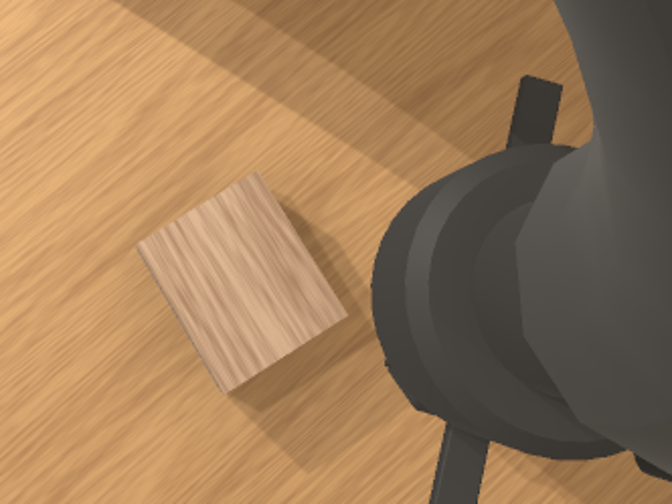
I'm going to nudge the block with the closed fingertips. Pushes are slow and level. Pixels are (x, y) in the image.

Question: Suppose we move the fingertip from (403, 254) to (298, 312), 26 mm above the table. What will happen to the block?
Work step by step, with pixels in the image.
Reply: In the image, it goes mostly left.
The center of mass is at (237, 281).
The push's line passes below the center of mass.
Pushing left, below the center of mass, turns it clockwise.
Answer: It slides, and turns clockwise by about 25° (seen from above).
